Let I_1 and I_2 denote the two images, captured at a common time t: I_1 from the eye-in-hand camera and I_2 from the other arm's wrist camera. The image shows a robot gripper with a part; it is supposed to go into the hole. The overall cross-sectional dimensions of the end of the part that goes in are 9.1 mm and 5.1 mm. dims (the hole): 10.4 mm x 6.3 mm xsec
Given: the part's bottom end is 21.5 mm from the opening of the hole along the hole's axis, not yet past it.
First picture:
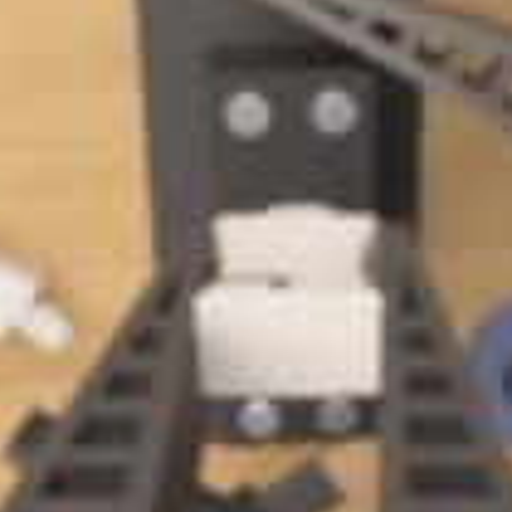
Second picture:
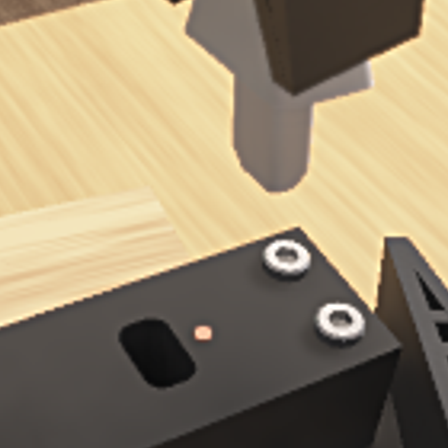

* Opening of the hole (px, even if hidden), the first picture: (294,253)
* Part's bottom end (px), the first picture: (300,221)
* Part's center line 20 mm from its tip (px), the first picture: (295,281)
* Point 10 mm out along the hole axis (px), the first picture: (298,278)
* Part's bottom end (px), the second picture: (268,174)
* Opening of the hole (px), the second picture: (156,352)
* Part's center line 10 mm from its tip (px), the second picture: (273,91)
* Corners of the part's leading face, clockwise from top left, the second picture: (236,163), (266,154), (301,186), (270,196)
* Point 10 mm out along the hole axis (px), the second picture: (160,290)
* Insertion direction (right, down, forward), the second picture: [-0.04, 0.68, 0.73]
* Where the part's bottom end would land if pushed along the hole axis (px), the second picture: (249,316)
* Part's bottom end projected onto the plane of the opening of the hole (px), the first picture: (290,171)
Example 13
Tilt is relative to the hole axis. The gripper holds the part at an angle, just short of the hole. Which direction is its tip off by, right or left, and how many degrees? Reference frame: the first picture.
Right, 5.5 degrees
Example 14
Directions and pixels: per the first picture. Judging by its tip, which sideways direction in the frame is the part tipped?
Right
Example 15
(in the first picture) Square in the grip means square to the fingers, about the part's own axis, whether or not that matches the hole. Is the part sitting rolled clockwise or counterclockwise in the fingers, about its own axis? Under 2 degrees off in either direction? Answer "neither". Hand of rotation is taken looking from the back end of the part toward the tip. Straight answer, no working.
neither
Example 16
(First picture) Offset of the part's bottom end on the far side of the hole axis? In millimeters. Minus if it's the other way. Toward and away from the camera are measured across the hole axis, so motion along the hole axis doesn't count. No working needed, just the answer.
-12.2
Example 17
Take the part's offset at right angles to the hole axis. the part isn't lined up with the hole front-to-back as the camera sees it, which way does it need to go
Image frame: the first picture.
back, away from the camera
